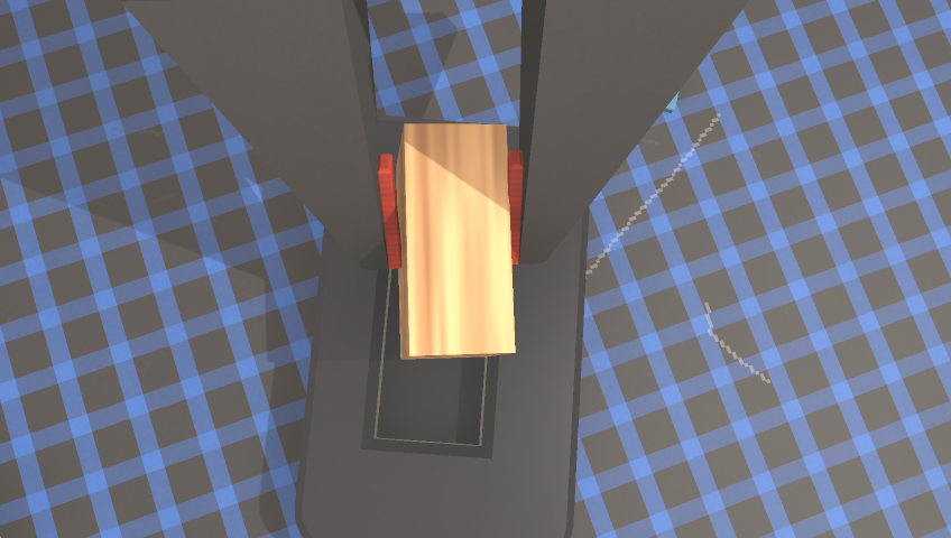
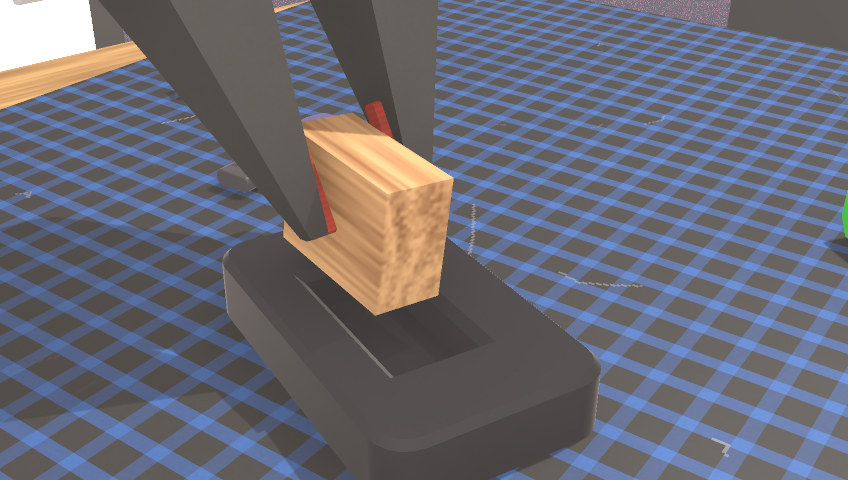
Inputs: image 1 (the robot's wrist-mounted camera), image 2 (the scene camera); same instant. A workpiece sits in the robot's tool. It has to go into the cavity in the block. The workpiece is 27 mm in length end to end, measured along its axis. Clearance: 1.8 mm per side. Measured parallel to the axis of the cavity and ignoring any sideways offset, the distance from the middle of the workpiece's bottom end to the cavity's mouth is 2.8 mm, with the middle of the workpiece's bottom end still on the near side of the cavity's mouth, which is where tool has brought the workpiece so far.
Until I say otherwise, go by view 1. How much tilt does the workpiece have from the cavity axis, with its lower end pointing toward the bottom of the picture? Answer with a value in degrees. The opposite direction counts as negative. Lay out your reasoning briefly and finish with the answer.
Lower end at [442, 260]
20 mm back along its center line: [454, 244]
If it were straight, that would be at [443, 237]
The difference has a component of 6.1 px toward the bottom of the picture
At about 6.17 px/mm, that's 6.1 / 6.17 = 1.0 mm
Its tail end leans asin(1.0 / 20) = 3° that way, so its lower end points toward the top of the picture
Final answer: -3

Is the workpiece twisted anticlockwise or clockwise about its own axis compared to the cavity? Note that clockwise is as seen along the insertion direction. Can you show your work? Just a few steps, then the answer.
Across its lower end, its midline runs from [398, 261] to [485, 259]
Matched to the cavity, that would run from [398, 256] to [485, 264]
So it's rolled about 6° anticlockwise
Final answer: anticlockwise

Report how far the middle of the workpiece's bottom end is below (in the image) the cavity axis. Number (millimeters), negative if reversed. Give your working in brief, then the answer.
Lower end at [442, 260], cavity at [436, 334]
Gap along the axis ≈ 2.8 mm
Pushed straight in, it lands at [441, 263]
Its miss has a component of 71.1 px toward the top of the picture
Scale that way ≈ 5.4 px/mm
Offset = 71.1 / 5.4 = 13.2 mm
Final answer: -13.2

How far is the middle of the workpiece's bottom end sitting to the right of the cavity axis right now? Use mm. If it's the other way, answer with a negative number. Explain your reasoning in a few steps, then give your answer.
Lower end at [442, 260], cavity at [436, 334]
Gap along the axis ≈ 2.8 mm
Pushed straight in, it lands at [441, 263]
Its miss has a component of 5.0 px to the right
Scale that way ≈ 5.46 px/mm
Offset = 5.0 / 5.46 = 0.9 mm
Final answer: 0.9

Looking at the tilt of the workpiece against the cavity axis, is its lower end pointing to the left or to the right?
left

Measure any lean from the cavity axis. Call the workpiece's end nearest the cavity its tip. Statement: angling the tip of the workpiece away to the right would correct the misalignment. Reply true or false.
true
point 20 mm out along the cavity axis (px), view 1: [437, 322]
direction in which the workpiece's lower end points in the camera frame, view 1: [-0.13, 0.12, 0.98]
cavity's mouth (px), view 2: [388, 305]
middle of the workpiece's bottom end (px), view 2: [358, 265]
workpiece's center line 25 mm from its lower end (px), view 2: [367, 158]
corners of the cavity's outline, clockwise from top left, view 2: [304, 275], [384, 252], [481, 339], [394, 369]
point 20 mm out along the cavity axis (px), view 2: [388, 219]
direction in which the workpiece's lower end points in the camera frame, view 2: [-0.11, 0.87, 0.48]
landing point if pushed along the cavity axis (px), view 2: [358, 276]
